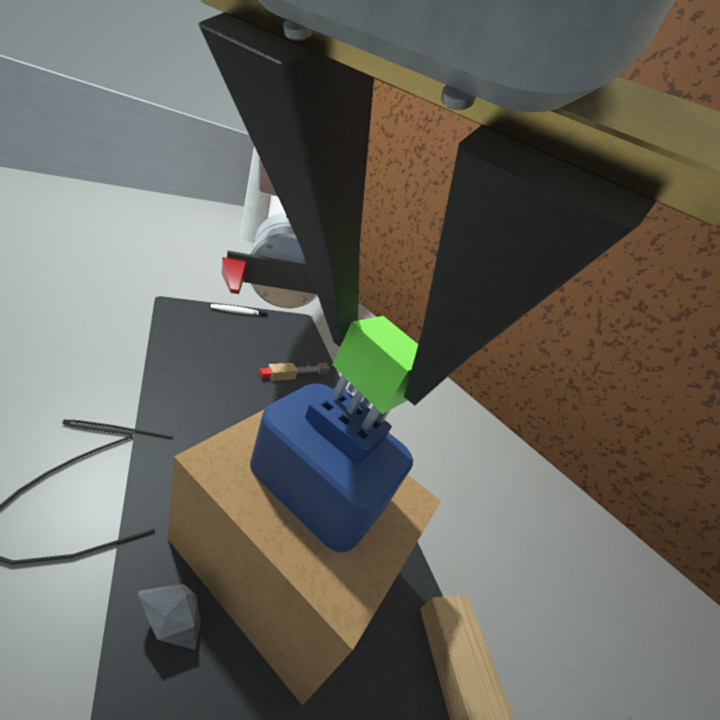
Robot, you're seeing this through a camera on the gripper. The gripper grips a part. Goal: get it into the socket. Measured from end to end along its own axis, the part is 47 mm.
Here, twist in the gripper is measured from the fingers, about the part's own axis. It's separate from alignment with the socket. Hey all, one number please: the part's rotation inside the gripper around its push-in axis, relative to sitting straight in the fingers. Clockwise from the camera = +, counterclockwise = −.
8°
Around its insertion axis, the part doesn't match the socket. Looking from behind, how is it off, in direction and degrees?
Clockwise by 8°
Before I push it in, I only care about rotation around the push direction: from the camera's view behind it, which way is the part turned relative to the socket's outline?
Clockwise
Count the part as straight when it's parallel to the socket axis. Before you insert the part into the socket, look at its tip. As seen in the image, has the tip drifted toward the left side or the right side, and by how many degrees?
The left side, 3 degrees
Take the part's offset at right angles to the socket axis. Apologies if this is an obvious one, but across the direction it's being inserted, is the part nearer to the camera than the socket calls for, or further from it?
further
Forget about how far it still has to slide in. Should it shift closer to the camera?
Yes
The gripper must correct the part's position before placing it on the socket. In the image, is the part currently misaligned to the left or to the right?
To the right
